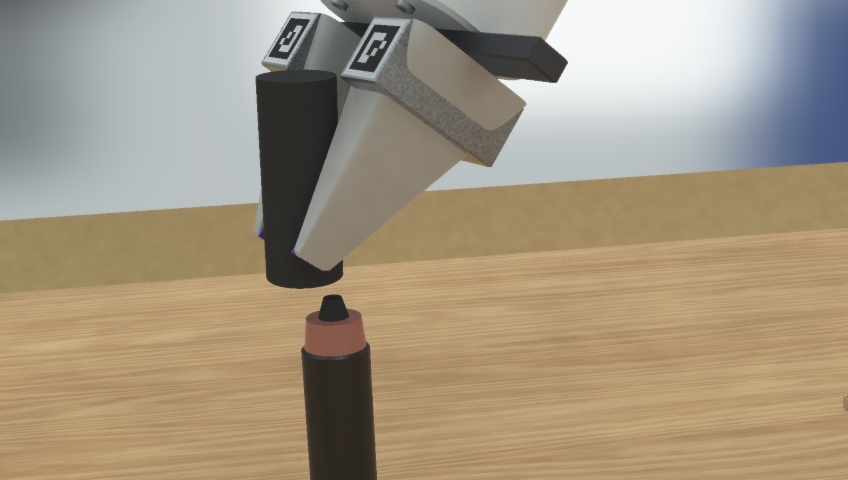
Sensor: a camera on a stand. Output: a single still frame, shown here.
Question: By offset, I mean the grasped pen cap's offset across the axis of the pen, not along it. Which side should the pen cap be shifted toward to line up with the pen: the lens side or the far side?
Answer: the lens side

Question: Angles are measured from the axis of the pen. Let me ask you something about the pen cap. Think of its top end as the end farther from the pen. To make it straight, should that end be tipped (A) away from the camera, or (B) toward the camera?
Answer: A

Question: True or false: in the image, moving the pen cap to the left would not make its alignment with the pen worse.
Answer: False

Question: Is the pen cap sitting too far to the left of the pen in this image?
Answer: Yes

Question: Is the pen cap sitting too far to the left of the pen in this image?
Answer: Yes
